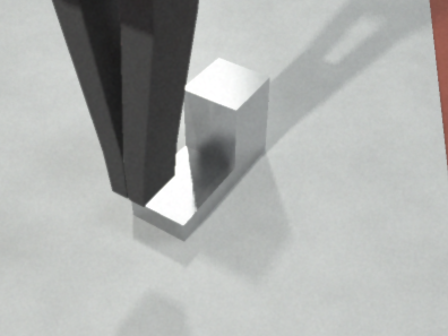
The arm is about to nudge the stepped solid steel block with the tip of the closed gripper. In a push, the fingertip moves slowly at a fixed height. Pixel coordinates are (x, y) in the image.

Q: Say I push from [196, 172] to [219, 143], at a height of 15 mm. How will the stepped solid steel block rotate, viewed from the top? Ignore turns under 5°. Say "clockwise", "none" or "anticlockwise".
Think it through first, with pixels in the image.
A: In the image, it goes mostly up.
The center of mass is at [216, 137]. Projected to the push's height, it's at [216, 143].
The push's line passes through the center of mass.
Pushing up, through the center of mass, slides it with almost no turn.
Answer: none
